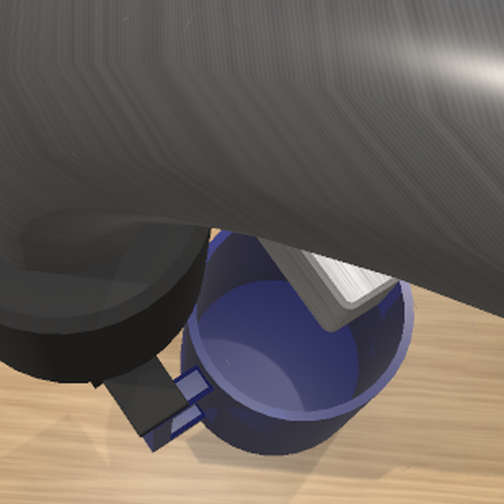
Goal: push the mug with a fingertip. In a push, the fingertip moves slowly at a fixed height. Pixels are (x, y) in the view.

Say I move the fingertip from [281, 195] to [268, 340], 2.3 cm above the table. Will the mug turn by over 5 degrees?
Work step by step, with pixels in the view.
In the view, it goes mostly down.
The center of mass is at [271, 350]. Projected to the push's height, it's at [266, 360].
The push's line passes through the center of mass.
Pushing down, through the center of mass, slides it with almost no turn.
Answer: No
